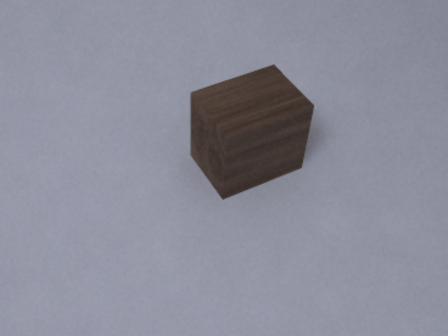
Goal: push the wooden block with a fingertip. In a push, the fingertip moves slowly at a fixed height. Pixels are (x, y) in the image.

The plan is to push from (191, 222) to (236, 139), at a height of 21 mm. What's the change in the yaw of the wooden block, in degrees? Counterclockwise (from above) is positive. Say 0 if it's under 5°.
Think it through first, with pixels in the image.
In the image, it goes mostly up.
The center of mass is at (248, 131). Projected to the push's height, it's at (250, 114).
The push's line passes through the center of mass.
Pushing up, through the center of mass, slides it with almost no turn.
Answer: 0
